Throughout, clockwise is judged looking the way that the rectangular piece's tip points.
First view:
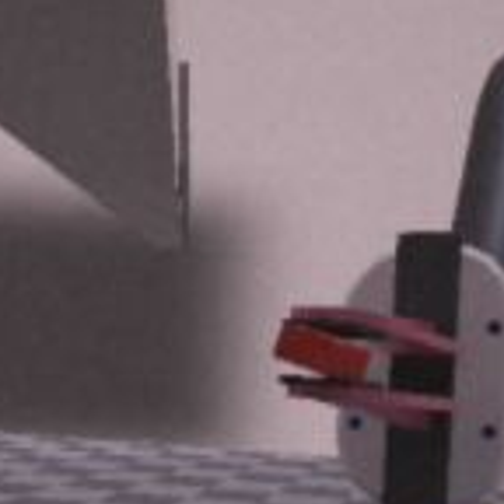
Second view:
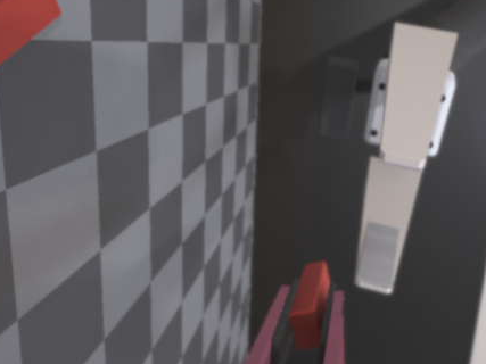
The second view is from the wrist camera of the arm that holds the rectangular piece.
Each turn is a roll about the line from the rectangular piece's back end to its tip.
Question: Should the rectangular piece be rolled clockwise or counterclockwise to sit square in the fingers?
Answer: clockwise
